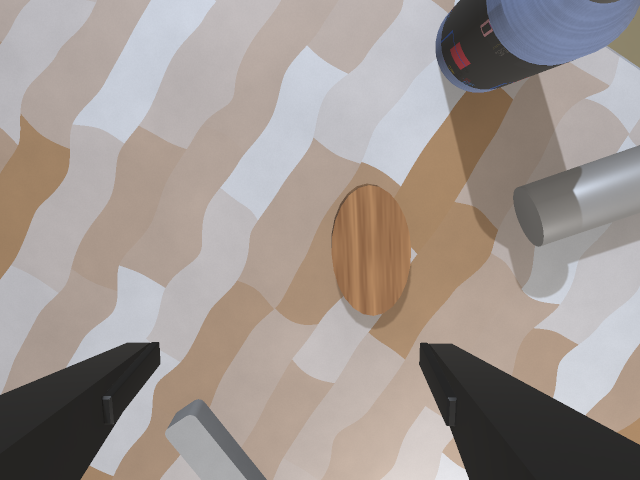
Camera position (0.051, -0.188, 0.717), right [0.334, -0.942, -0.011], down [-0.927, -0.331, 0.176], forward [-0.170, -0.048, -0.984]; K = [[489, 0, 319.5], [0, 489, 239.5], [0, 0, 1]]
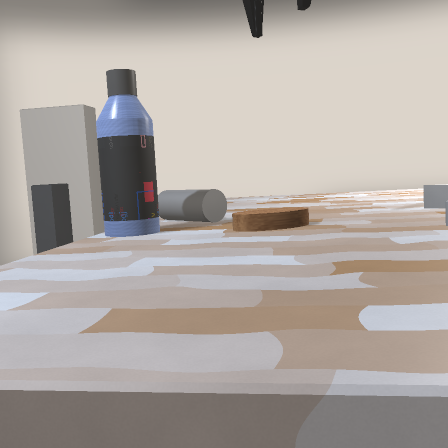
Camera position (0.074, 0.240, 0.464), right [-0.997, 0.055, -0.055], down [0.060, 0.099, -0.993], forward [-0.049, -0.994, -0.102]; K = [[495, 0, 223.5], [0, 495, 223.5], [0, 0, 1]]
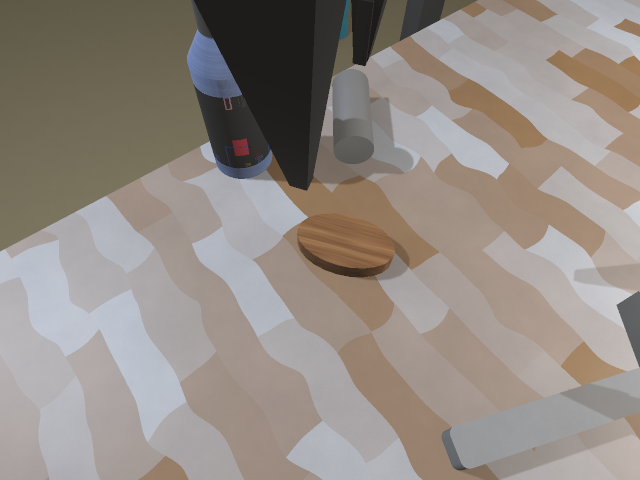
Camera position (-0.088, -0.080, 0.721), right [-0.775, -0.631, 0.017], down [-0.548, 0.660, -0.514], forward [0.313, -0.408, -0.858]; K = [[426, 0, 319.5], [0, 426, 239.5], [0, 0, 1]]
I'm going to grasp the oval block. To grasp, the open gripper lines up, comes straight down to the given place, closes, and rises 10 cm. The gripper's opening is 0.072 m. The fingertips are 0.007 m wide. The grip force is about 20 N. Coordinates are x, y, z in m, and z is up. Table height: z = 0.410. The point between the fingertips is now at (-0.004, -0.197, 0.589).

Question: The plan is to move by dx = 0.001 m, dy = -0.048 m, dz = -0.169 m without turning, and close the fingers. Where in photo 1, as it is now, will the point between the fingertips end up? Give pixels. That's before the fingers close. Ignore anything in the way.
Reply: (382, 266)

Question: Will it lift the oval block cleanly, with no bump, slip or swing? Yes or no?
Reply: Yes

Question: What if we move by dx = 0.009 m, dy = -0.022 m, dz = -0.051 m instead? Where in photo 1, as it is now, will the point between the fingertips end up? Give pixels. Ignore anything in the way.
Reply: (360, 296)

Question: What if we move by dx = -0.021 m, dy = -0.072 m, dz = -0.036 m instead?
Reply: (465, 427)

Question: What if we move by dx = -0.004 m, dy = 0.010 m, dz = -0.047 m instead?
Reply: (268, 304)

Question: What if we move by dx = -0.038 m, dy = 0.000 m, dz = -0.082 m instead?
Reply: (275, 354)
